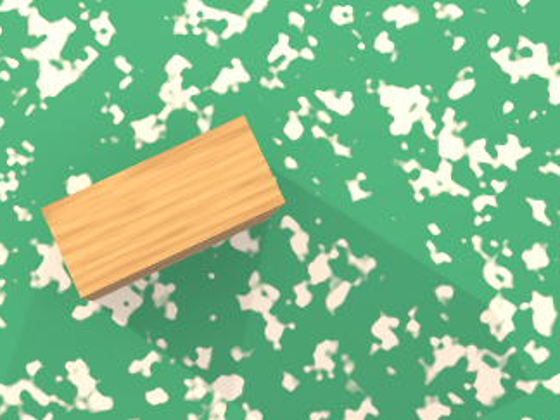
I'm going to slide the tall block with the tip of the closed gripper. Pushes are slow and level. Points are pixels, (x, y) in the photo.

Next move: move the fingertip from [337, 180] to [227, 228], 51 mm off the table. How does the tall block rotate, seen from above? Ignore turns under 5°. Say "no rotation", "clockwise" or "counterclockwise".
clockwise
